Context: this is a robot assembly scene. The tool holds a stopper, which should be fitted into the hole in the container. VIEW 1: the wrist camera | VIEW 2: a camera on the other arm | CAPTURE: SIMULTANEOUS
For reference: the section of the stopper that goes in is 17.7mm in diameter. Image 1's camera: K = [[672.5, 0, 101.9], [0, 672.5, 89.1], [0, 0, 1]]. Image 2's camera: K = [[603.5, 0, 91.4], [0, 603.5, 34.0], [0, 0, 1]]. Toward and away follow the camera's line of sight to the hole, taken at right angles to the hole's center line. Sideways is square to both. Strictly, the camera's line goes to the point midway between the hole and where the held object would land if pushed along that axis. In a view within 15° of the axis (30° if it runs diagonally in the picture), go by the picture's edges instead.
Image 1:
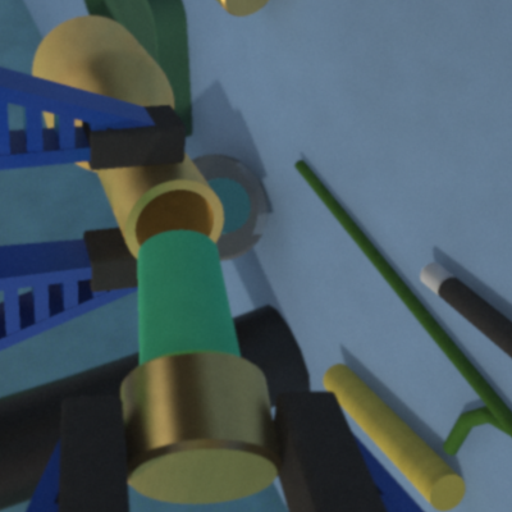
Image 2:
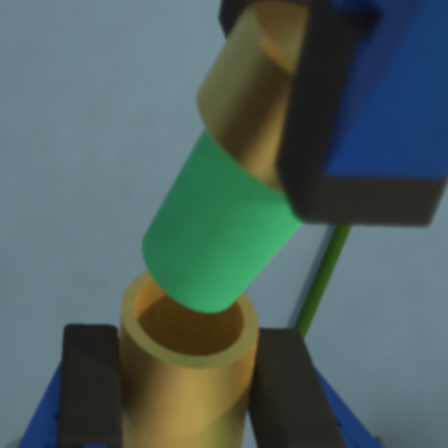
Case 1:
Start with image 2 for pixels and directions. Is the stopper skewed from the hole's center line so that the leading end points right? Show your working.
Leading end at (189, 263)
20 mm back along its center line: (253, 173)
If it were straight, that would be at (200, 150)
The difference has a component of 54.5 px right
At about 7.23 px/mm, that's 54.5 / 7.23 = 7.5 mm
Its back end leans asin(7.5 / 20) = 22° that way, so its leading end points left
So: no
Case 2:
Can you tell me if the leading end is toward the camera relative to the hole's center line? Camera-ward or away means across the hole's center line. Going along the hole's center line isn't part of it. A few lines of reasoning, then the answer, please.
Image 2: leading end at (189, 263), hole at (188, 311)
Image 1: leading end at (177, 254), hole at (175, 225)
Let g be the gap along the axis, d the offset away from image 2's camera, and s the offset to the right in image 2
s ≈ -0.5 mm
In image 2 it looks 6.7 mm out along the axis: 0.73 g + 0.68 d = 6.7
In image 1 it looks -2.4 mm across the axis (right is positive): 0.78 d - 0.63 s = -2.4
Solving: g = 12.4 mm, d = -3.5 mm
So: yes
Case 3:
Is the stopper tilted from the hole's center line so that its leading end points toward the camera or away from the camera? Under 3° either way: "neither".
away
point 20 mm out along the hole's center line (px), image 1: (205, 280)
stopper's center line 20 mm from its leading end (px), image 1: (188, 348)
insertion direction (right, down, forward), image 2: [-0.02, 0.95, 0.33]
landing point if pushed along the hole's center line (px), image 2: (184, 326)
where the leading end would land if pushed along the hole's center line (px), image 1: (160, 222)
